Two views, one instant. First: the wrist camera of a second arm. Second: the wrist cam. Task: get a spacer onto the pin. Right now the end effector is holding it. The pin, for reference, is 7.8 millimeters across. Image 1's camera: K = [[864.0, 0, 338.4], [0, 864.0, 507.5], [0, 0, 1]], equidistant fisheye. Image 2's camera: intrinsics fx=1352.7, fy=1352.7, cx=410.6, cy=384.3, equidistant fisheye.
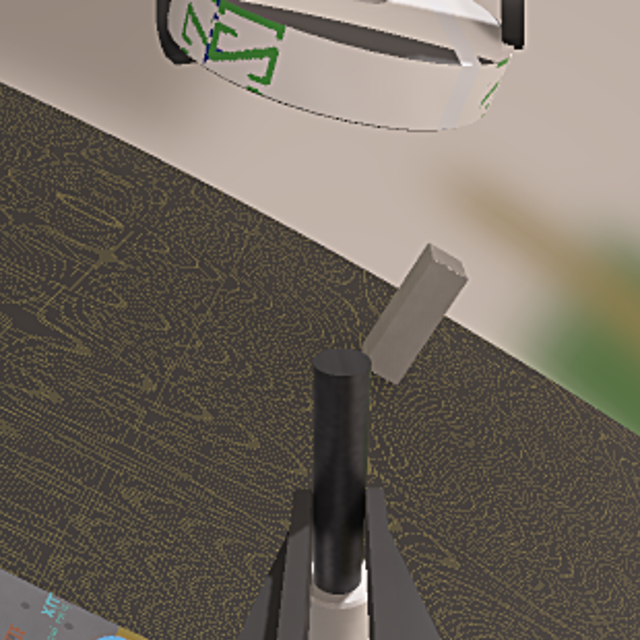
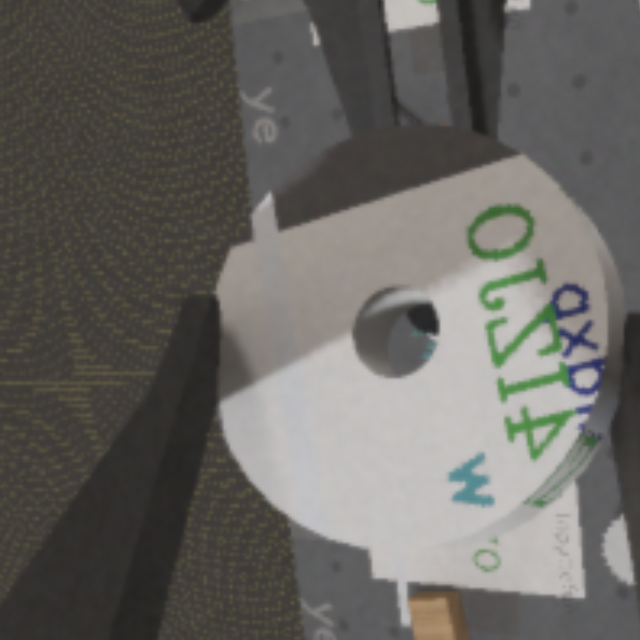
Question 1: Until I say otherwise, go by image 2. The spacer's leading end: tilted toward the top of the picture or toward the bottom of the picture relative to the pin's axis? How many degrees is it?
11° down
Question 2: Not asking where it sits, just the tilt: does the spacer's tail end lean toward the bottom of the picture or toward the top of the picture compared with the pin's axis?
up
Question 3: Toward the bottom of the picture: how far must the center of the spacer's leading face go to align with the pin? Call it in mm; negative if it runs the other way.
-3.8
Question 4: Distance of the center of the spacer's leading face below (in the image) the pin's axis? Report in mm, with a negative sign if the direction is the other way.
3.8
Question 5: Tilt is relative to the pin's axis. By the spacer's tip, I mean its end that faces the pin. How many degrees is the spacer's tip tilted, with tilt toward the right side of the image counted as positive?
17°
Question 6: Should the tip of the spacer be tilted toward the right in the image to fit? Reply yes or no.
no
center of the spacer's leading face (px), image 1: [331, 50]
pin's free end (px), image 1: [342, 361]
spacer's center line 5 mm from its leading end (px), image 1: [343, 13]
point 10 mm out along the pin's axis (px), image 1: [343, 292]
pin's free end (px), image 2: [435, 304]
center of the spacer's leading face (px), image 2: [428, 346]
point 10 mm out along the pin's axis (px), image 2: [429, 304]
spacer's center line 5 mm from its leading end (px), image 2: [409, 337]
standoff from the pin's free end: 40.5 mm
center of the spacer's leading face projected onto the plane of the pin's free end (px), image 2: [454, 334]
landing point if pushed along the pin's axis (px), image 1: [327, 347]
